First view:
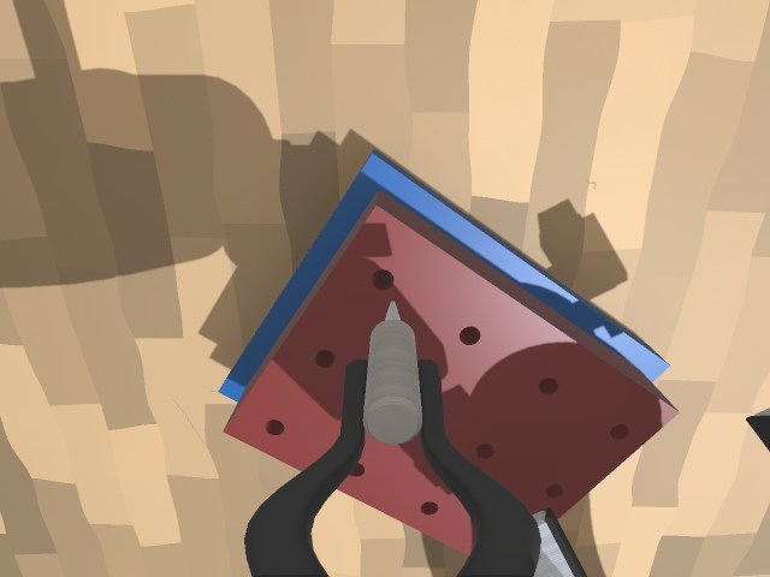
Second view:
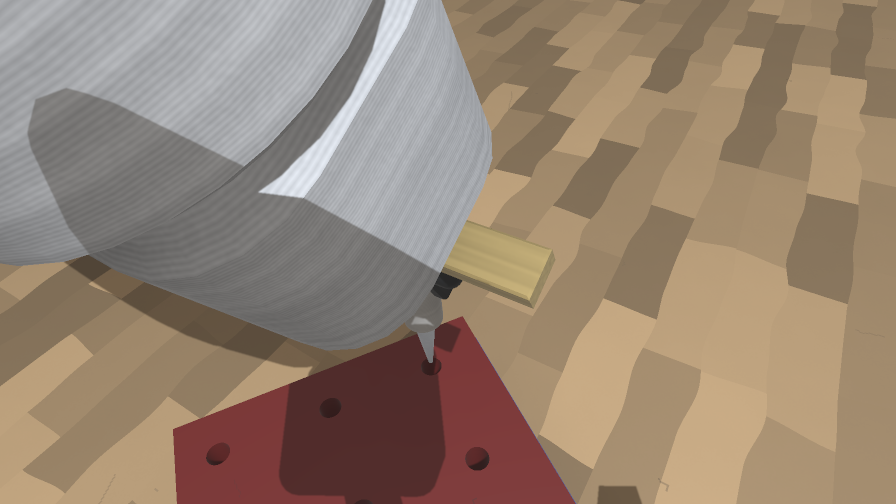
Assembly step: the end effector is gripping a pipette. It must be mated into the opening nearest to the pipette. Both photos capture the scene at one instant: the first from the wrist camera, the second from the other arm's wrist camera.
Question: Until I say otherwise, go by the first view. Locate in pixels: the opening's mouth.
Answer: [382, 279]
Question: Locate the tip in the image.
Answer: [392, 302]
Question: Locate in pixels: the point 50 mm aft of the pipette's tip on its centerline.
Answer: [392, 400]
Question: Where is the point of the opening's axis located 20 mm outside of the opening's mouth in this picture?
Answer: [381, 304]
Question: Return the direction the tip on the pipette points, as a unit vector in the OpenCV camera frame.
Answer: [0.00, -0.39, 0.92]
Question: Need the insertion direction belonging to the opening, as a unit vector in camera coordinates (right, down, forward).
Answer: [0.00, -0.39, 0.92]
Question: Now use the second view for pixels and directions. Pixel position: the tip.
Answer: [430, 361]
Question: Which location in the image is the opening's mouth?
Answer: [431, 366]
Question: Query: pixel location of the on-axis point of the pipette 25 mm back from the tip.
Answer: [423, 313]
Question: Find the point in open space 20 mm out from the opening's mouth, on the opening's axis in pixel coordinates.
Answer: [426, 331]
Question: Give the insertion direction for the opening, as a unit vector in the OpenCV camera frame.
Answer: [0.06, 0.72, 0.69]
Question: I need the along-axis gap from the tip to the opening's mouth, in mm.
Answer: 10.3 mm
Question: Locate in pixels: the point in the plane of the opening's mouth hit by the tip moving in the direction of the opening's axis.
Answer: [433, 378]
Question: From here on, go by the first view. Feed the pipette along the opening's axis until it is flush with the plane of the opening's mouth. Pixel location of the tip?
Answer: [392, 290]
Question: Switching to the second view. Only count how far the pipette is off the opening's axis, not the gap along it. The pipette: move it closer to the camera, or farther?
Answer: Farther
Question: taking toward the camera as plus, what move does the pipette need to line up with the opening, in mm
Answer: -5.0 mm
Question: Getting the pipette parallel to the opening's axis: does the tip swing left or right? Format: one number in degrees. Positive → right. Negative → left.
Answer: 0
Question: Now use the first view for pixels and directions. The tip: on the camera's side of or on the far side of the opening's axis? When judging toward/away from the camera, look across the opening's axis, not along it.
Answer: Far side
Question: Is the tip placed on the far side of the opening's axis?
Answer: Yes
